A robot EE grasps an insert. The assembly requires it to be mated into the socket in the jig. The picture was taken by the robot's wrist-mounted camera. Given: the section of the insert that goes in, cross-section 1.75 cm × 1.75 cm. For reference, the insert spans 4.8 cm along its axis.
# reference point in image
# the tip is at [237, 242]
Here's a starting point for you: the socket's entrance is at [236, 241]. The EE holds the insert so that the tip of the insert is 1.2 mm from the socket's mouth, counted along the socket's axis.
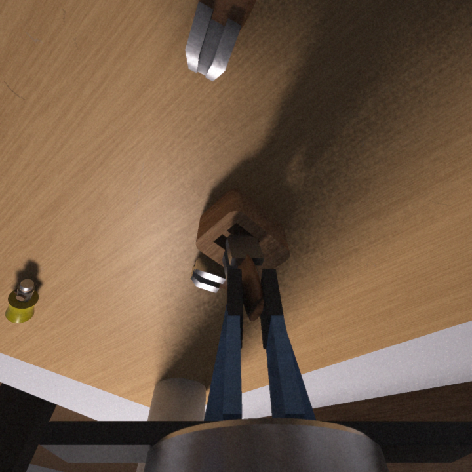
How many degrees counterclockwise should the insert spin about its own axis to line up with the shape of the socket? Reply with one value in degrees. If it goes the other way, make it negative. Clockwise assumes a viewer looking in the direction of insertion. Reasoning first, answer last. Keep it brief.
Across its tip, its midline runs from [228, 242] to [246, 242]
Matched to the socket, that would run from [230, 238] to [243, 246]
So it's rolled about 34° counterclockwise
=> -34

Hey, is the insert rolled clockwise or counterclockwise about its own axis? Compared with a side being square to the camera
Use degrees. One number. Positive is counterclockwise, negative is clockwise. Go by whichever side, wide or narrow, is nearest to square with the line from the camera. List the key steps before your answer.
Across its tip, its midline runs from [228, 242] to [246, 242]
Square to the camera, that would run from [228, 244] to [246, 239]
So it's rolled about 23° clockwise
=> -23

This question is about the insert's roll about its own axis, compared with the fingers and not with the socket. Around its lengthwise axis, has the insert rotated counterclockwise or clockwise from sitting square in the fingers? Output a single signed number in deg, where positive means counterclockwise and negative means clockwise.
-11

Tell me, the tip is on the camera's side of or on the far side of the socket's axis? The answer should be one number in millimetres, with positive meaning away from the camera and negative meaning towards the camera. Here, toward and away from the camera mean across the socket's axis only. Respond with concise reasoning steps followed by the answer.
Tip at [237, 242], socket at [236, 241]
Gap along the axis ≈ 1.2 mm
Pushed straight in, it lands at [237, 240]
Its miss has a component of 0.6 px towards the camera
Scale that way ≈ 1.26 px/mm
Offset = 0.6 / 1.26 = 0.5 mm
=> -0.5

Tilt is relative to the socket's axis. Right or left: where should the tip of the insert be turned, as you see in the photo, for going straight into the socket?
right

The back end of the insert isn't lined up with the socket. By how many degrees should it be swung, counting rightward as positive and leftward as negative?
-10°

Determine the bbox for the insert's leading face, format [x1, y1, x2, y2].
[226, 234, 248, 249]

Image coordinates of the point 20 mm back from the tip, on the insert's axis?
[244, 266]

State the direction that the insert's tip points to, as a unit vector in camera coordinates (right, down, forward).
[-0.17, -0.63, 0.75]

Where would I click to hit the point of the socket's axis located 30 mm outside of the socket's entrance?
[236, 279]

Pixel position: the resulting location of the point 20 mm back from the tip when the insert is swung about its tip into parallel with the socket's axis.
[237, 266]

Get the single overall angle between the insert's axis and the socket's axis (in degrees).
10
